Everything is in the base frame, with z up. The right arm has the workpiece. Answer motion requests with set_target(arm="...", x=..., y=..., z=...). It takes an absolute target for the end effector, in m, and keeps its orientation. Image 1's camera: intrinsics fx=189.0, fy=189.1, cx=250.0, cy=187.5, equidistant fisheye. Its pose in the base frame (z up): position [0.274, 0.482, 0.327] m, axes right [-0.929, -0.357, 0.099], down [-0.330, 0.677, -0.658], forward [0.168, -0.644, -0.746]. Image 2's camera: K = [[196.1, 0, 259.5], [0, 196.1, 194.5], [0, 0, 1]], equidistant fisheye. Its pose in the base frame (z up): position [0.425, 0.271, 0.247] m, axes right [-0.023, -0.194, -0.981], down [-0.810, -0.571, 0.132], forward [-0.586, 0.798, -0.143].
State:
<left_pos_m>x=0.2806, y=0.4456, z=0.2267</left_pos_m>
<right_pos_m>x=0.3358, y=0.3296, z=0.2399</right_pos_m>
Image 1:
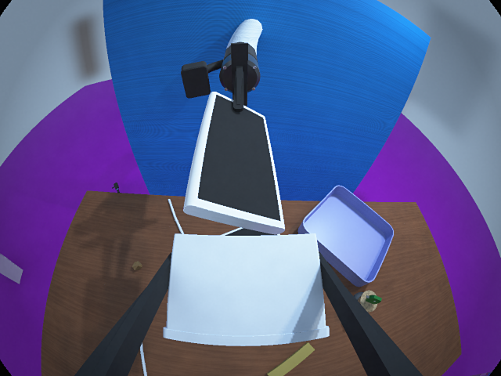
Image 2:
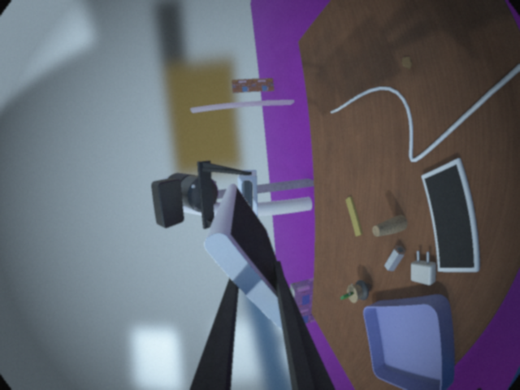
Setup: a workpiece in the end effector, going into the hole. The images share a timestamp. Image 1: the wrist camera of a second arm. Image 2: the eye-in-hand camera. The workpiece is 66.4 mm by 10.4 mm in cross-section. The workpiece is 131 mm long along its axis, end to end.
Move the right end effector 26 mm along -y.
set_target(arm="right", x=0.3358, y=0.3036, z=0.2399)
